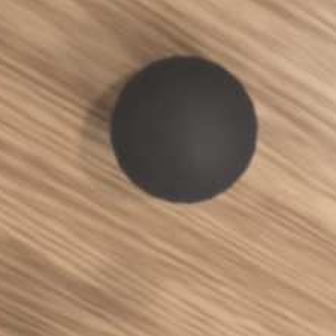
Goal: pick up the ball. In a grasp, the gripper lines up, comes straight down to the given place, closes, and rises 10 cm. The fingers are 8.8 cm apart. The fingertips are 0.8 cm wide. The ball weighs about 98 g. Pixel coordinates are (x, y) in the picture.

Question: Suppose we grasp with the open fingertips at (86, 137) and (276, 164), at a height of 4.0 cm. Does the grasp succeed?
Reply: Yes.
